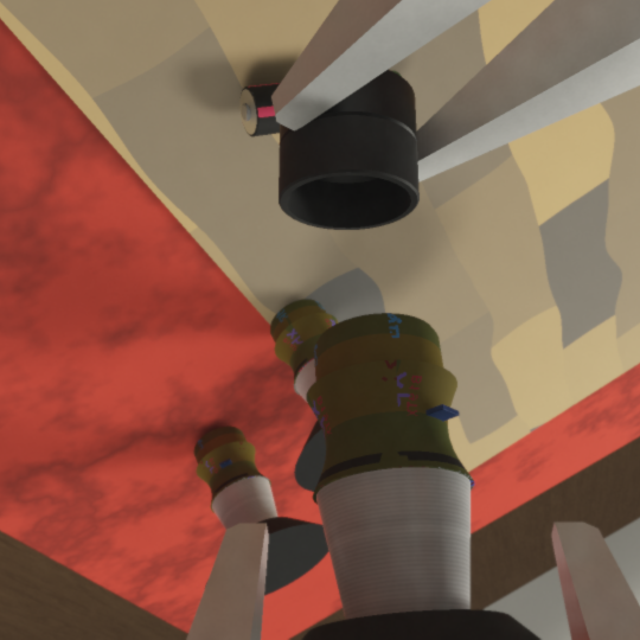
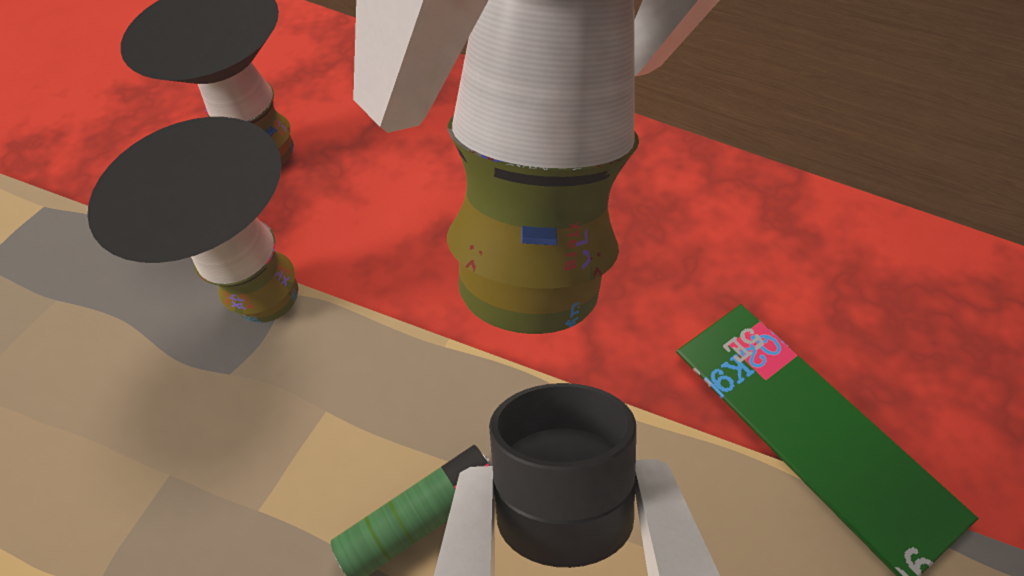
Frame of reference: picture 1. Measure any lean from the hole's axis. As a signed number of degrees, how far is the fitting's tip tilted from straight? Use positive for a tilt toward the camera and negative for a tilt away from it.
-13°
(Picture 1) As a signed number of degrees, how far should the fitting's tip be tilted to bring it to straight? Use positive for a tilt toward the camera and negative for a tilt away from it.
+13°
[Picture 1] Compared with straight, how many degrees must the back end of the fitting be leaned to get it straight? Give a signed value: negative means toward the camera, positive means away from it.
+13°
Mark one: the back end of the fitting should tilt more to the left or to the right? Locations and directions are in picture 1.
left
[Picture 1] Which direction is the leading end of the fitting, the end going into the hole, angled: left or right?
left
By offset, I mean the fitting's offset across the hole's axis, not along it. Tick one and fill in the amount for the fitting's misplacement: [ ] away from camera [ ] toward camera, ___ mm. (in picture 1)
Away from camera, 3.0 mm
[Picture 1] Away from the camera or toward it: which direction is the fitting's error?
Away from the camera.
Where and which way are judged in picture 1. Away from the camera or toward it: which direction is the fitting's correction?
Toward the camera.
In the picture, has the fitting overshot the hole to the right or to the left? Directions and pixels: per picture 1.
It has overshot to the right.
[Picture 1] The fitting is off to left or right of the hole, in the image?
Right
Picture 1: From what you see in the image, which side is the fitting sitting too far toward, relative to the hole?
The right
